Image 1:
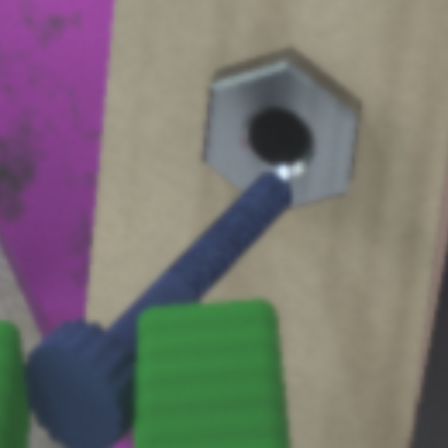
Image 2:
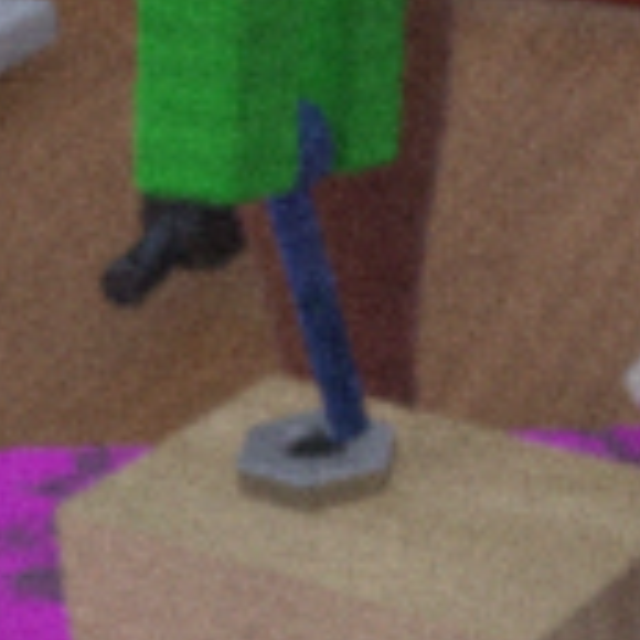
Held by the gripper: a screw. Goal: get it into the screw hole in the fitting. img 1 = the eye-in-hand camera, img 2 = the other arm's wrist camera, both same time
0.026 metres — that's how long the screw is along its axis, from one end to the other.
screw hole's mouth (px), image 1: (277, 141)
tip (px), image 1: (275, 190)
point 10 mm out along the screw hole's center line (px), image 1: (249, 218)
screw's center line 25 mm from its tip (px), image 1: (78, 392)
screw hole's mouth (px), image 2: (315, 441)
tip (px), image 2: (350, 428)
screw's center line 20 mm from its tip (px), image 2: (289, 202)
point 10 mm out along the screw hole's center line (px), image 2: (305, 311)
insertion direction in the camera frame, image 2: [0.01, 0.90, 0.44]
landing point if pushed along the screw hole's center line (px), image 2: (351, 447)
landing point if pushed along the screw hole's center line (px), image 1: (279, 178)
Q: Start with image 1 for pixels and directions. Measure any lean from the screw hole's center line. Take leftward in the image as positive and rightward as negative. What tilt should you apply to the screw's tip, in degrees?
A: 16°
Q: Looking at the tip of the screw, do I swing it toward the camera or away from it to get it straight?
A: Away
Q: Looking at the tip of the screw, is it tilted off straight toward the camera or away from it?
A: Toward
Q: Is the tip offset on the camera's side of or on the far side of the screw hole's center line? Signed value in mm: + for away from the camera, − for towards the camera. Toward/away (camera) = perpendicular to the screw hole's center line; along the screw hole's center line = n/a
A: +2.6
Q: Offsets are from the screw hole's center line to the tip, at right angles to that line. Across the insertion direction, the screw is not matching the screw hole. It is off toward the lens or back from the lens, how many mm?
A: Back from the lens, 2.6 mm.
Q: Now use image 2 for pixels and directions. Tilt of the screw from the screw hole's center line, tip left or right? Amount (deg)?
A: right, 8 deg
